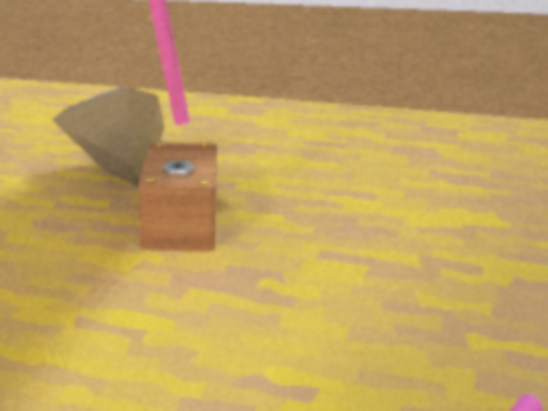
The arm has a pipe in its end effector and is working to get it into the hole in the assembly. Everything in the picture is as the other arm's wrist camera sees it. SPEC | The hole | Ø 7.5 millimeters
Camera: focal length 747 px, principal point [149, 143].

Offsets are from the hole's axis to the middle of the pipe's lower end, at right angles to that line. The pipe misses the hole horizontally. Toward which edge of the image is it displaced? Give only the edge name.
right

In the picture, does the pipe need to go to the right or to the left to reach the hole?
It needs to go to the left.

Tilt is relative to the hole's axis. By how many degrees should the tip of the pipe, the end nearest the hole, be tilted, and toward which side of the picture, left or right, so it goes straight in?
10° to the left

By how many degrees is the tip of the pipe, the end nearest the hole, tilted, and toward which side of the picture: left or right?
10° to the right

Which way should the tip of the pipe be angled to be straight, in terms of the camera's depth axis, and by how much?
Toward the camera, 6°

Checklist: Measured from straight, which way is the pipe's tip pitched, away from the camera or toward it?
The tip is pitched 6° away from the camera.
